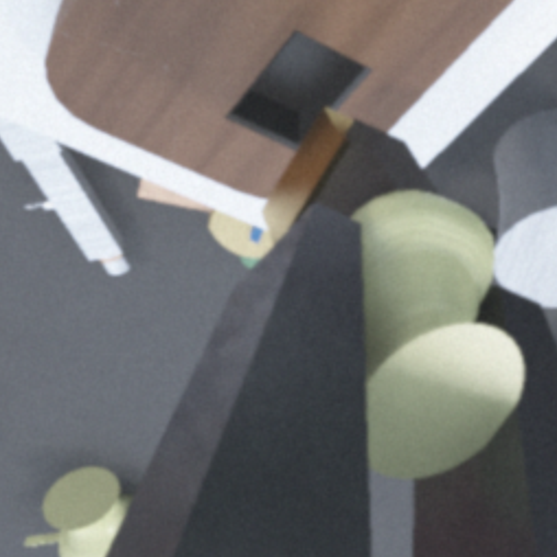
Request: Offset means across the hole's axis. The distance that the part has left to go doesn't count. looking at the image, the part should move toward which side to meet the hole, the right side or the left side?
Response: the left side

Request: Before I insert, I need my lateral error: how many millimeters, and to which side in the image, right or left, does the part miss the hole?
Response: 4.1 mm, right

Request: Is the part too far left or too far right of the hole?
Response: right

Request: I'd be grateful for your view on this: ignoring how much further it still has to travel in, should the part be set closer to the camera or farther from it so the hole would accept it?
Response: closer

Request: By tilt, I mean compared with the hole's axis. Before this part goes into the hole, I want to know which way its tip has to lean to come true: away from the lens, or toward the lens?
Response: Toward the lens

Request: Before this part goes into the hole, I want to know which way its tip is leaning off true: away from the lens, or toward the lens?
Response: Away from the lens

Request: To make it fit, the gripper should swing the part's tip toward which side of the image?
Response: Right
